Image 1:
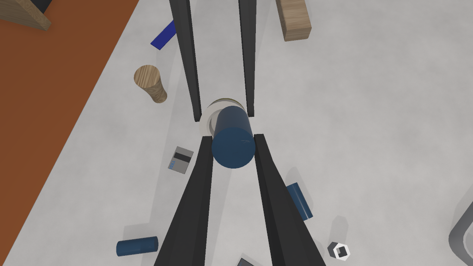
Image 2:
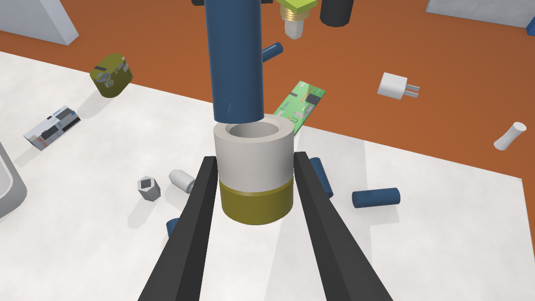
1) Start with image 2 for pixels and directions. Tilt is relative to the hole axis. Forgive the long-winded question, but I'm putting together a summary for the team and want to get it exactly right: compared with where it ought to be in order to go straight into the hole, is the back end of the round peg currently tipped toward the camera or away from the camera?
Away

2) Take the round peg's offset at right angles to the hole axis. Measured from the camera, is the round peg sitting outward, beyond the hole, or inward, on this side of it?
Inward

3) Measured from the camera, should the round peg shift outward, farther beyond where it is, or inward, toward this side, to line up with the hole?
Outward

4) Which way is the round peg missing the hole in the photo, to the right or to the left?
It's missing it to the left.

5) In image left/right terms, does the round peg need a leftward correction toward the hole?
No

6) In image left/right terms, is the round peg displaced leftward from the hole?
Yes
